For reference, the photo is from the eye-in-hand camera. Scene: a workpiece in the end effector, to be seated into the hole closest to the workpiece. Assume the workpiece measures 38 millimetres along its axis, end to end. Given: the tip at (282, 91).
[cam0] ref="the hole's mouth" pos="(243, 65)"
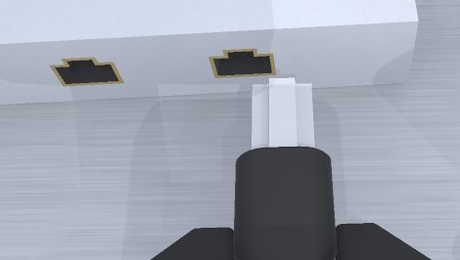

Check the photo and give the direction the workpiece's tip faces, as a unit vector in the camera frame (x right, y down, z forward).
[-0.04, -0.81, 0.59]
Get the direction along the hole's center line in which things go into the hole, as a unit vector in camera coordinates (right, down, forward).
[-0.04, -0.81, 0.59]
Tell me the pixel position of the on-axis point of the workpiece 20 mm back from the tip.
(283, 186)
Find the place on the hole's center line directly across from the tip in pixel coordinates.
(242, 109)
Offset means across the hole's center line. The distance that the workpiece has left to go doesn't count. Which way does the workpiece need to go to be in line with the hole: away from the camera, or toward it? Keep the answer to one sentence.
It needs to go away from the camera.
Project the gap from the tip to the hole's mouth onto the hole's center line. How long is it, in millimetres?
10.7 mm
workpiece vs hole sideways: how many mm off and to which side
8.1 mm, right
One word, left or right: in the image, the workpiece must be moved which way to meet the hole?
left
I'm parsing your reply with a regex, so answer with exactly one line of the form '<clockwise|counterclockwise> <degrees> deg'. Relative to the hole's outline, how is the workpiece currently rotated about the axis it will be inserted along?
clockwise 3 deg
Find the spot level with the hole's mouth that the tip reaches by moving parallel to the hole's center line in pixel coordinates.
(281, 47)
